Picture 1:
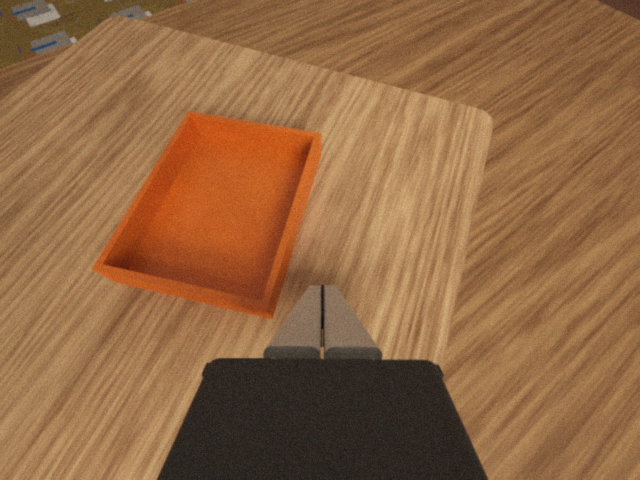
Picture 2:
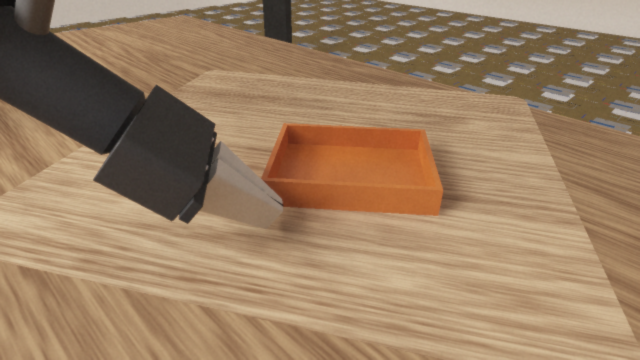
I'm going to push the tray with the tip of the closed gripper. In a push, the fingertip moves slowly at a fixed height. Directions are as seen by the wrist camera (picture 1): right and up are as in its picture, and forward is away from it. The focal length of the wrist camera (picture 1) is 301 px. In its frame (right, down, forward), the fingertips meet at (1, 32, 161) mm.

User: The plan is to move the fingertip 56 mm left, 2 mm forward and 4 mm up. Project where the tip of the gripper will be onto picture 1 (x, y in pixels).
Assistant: (219, 291)

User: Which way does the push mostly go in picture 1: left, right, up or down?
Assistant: left

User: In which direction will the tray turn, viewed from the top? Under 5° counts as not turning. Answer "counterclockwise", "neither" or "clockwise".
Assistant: clockwise
